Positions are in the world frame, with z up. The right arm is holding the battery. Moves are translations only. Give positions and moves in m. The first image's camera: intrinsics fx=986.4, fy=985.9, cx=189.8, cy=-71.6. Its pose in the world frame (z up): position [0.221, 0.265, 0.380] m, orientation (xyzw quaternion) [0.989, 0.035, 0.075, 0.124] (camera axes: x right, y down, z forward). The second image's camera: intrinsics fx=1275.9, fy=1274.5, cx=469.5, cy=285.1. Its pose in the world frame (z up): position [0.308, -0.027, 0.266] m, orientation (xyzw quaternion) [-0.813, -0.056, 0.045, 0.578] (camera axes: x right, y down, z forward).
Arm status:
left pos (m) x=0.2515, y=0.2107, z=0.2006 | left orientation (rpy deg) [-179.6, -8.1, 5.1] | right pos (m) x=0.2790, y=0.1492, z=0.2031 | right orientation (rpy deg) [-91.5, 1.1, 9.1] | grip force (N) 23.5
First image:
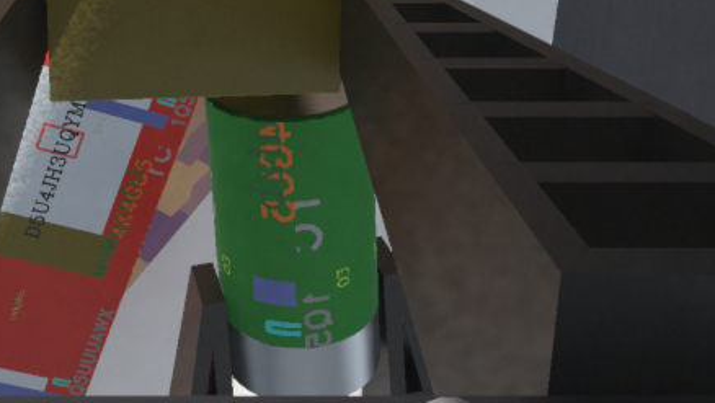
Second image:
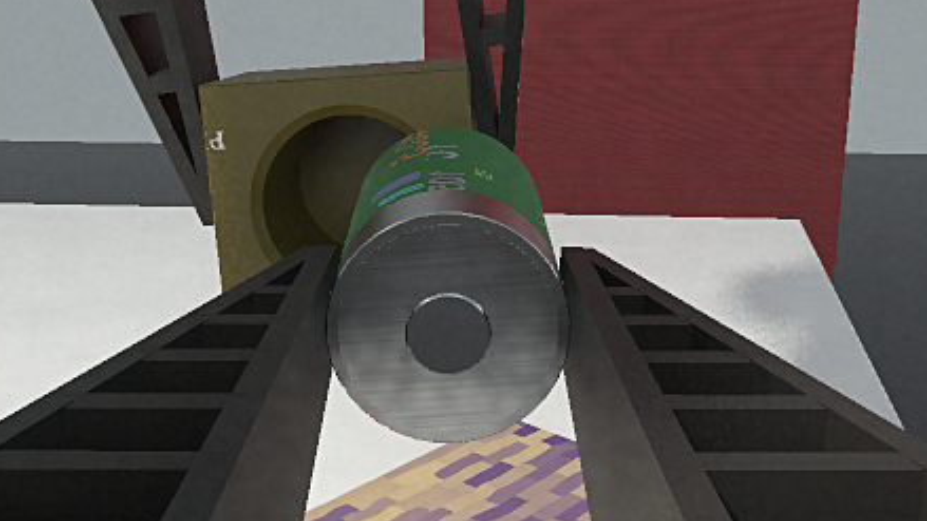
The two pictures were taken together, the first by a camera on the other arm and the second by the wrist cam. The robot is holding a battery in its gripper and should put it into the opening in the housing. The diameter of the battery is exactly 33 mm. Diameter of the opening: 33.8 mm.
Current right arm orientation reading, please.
[-91.5, 1.1, 9.1]
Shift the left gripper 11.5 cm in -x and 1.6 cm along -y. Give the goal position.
x=0.1365, y=0.1947, z=0.2006
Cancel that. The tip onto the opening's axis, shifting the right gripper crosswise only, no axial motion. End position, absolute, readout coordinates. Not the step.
x=0.2603, y=0.1477, z=0.2038
